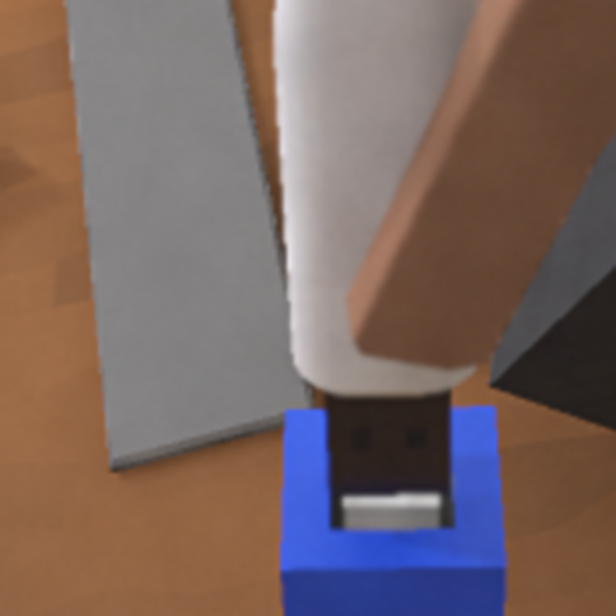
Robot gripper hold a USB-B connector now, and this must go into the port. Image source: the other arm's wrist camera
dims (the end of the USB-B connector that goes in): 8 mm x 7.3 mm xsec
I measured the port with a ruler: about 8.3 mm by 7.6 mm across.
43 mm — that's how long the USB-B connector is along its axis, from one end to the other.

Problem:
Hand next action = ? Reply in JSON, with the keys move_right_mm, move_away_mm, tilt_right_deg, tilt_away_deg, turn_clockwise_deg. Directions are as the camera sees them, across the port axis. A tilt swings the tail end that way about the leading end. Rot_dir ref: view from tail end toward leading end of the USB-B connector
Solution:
{"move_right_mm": 0.1, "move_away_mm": 0.0, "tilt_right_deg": 0, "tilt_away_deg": 0, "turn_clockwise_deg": 0}
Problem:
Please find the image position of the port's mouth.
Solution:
(391, 485)
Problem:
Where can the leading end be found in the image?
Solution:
(389, 456)
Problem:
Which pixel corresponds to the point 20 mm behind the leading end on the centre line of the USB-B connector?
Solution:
(384, 232)
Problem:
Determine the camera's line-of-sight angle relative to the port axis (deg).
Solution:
41
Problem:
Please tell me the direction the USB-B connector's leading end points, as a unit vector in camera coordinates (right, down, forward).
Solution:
[0.03, 0.80, 0.61]
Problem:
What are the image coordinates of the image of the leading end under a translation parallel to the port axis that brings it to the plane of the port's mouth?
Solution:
(390, 485)
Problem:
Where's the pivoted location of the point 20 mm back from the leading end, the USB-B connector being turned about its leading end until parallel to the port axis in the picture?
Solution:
(384, 232)
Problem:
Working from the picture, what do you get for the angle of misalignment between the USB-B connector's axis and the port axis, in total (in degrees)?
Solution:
0
